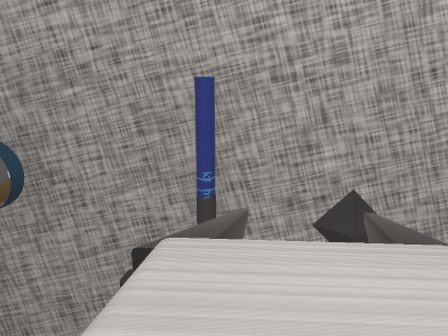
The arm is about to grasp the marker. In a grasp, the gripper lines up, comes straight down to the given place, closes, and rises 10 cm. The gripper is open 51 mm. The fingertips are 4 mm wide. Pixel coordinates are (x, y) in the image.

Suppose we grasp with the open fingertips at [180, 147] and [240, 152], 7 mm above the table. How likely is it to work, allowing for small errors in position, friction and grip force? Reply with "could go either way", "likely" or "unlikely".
likely
